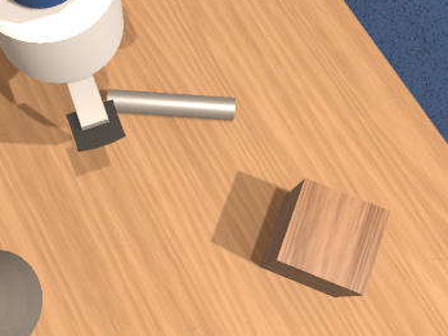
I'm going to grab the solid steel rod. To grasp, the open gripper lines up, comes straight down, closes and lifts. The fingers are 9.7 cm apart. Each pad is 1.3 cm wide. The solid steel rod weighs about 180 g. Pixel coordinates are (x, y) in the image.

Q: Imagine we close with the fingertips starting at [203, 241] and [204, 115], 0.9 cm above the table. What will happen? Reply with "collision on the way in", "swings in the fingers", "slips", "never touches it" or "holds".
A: collision on the way in
